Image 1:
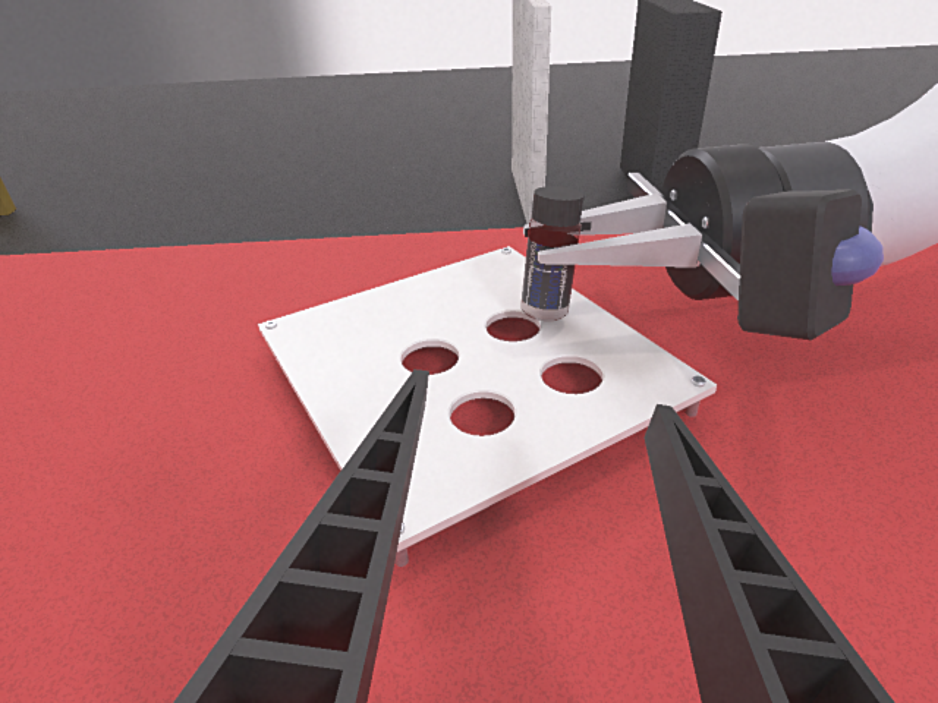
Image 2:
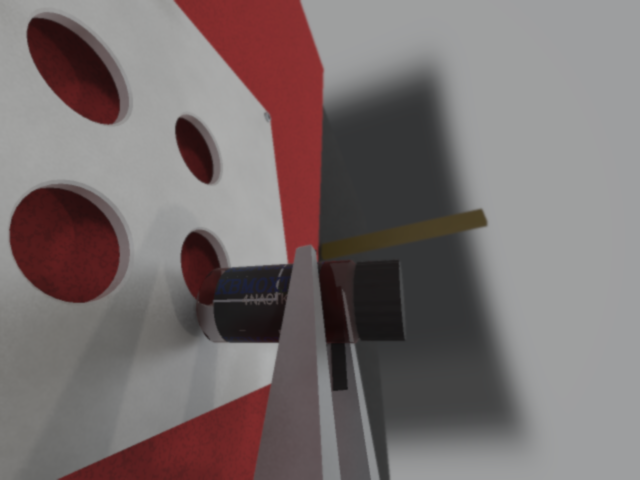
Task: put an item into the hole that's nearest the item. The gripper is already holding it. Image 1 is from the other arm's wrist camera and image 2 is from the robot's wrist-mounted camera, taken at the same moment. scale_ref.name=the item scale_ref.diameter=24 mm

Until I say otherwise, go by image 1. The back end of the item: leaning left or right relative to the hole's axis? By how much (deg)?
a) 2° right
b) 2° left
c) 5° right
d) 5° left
c
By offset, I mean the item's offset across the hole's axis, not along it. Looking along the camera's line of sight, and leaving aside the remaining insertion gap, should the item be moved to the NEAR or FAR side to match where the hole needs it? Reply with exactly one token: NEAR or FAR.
NEAR
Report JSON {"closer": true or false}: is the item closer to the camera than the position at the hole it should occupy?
{"closer": false}
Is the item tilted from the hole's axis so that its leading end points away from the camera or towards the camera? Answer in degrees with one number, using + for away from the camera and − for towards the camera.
-6
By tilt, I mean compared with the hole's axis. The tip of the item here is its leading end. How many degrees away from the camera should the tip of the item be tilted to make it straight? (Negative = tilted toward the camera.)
6°
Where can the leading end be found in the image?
(544, 312)
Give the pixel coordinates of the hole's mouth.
(512, 325)
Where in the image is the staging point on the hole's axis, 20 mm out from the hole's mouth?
(513, 290)
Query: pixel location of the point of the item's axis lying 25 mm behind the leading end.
(549, 265)
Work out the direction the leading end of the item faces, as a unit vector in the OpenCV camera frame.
[-0.05, 0.86, 0.50]
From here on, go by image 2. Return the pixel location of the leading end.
(214, 304)
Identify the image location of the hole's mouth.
(208, 266)
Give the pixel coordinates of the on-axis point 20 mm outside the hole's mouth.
(258, 255)
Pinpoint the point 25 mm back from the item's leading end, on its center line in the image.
(285, 302)
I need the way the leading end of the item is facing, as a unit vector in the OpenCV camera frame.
[-0.96, 0.08, 0.26]
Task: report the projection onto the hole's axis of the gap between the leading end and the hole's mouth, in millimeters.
5.6 mm
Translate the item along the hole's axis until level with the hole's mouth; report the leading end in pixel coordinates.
(200, 307)
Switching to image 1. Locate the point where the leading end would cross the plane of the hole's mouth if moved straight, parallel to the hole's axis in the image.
(543, 321)
